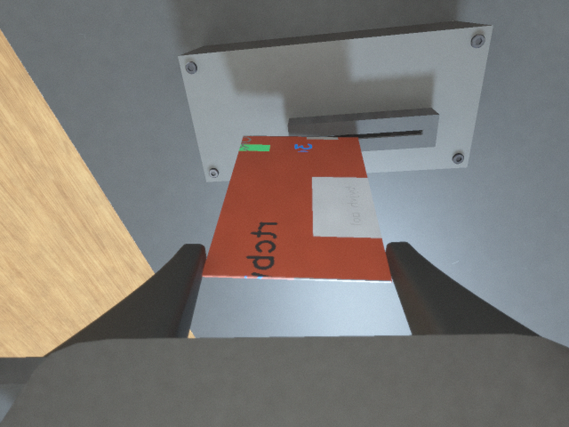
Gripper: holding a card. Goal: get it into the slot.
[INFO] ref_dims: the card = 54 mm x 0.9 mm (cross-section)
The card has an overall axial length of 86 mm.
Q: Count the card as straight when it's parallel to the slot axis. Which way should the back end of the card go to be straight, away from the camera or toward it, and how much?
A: Toward the camera, 9 degrees.

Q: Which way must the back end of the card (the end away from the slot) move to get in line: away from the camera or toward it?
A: Toward it

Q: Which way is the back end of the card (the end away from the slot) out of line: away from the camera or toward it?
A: Away from the camera

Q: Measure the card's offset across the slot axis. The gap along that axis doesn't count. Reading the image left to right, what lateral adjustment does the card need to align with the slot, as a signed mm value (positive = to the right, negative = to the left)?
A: +28.3 mm

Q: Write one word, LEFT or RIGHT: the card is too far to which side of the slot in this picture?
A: LEFT

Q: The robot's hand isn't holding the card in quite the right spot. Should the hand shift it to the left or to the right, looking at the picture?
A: It should shift it to the right.

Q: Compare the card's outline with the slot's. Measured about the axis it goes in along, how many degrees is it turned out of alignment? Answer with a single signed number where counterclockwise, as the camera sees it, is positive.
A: -5 degrees

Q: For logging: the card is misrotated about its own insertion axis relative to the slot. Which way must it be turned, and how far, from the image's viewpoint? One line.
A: counterclockwise 5 degrees

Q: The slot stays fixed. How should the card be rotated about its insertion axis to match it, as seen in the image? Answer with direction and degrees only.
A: counterclockwise 5 degrees
